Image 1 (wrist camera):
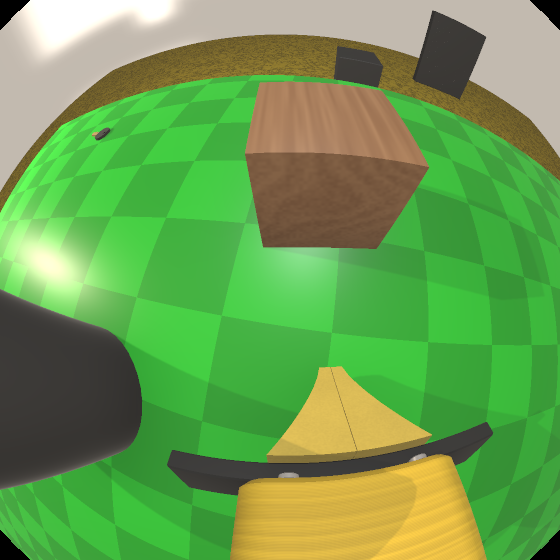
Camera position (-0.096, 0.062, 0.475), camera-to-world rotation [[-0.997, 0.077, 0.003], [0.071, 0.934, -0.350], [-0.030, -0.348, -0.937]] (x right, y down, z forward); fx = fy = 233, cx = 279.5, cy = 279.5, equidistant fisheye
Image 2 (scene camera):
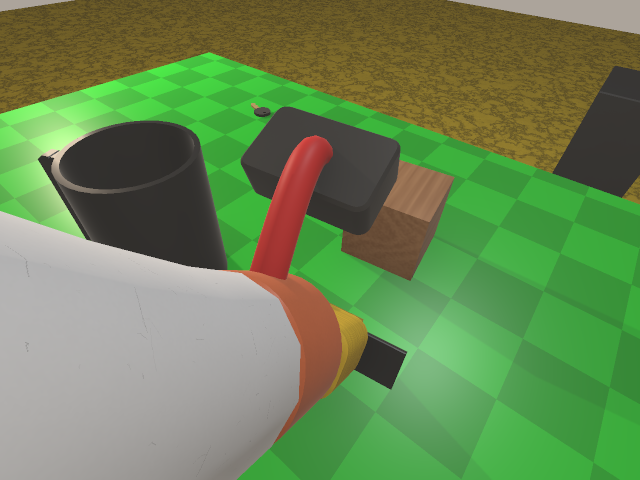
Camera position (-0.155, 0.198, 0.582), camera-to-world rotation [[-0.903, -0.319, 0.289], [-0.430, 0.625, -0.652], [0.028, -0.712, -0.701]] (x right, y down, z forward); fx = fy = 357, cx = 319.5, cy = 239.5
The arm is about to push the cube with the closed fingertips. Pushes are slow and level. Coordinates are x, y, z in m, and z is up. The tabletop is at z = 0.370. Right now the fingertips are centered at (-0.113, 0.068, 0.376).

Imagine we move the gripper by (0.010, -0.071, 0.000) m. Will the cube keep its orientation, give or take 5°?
No

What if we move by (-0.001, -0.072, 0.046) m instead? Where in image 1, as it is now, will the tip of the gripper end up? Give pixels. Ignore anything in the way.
(324, 153)
